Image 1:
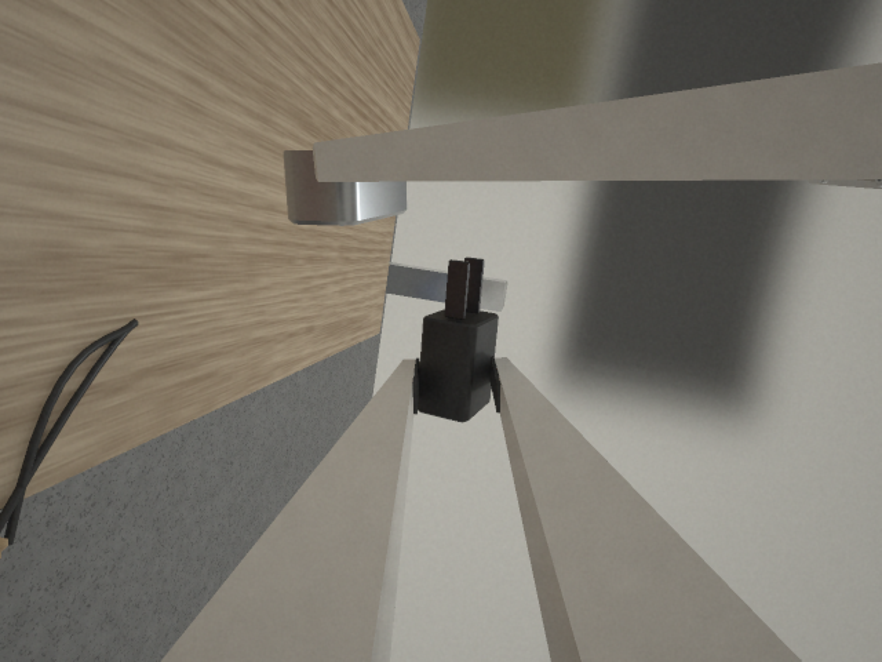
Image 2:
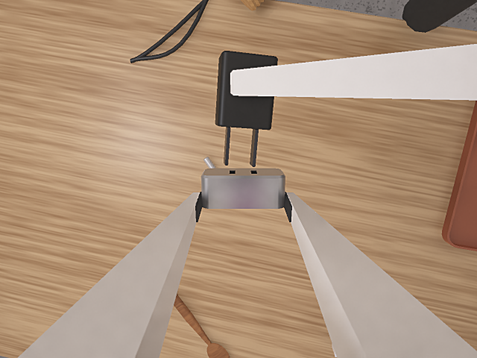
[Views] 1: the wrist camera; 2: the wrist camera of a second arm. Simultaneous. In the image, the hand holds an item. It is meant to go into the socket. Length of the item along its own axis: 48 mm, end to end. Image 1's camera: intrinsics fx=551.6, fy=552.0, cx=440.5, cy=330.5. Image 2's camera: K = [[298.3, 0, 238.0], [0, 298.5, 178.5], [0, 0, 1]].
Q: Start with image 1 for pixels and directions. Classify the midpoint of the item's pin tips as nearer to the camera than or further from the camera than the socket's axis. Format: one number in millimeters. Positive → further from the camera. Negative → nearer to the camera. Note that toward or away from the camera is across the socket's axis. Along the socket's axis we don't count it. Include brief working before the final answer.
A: Image 1: tip at [467, 259], socket at [356, 218]
Image 2: tip at [239, 165], socket at [243, 172]
Let g be the gap along the axis, d the offset away from image 1's camera, and s the offset to the right in image 1
s ≈ 34.0 mm
In image 1 it looks 12.7 mm out along the axis: 1.0 g - 0.09 d + 0.01 s = 12.7
In image 2 it looks -1.9 mm across the axis (right is positive): -0.95 d - 0.3 s = -1.9
Solving: g = 11.6 mm, d = -8.7 mm
Answer: -8.7

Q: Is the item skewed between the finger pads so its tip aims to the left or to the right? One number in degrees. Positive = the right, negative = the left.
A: +6

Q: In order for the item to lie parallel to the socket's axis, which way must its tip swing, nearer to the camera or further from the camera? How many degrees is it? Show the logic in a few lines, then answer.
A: Tip at [467, 259]
30 mm back along its center line: [458, 353]
If it were straight, that would be at [465, 352]
The difference has a component of 1.7 px nearer to the camera
At about 1.05 px/mm, that's 1.7 / 1.05 = 1.6 mm
Its back end leans asin(1.6 / 30) = 3° that way, so its tip points further from the camera
Answer: 3° nearer

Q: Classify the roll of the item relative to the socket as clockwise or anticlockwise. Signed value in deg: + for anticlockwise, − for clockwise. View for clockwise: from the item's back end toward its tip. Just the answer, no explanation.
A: +9

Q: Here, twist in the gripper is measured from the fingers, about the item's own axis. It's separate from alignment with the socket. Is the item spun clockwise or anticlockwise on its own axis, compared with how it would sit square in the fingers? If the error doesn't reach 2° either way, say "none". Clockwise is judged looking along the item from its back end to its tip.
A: Anticlockwise

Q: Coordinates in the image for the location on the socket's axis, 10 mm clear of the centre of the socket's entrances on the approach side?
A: [357, 250]

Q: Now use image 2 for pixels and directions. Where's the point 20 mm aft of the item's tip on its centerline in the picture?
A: [242, 121]

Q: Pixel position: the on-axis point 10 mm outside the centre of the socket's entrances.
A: [243, 155]

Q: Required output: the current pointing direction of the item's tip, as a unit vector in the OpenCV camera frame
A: [-0.08, 0.98, 0.20]

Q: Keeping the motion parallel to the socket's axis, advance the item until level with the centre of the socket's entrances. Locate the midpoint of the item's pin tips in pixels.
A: [239, 189]

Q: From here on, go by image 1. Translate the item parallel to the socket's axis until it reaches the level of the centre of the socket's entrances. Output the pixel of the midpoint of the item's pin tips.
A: [467, 220]
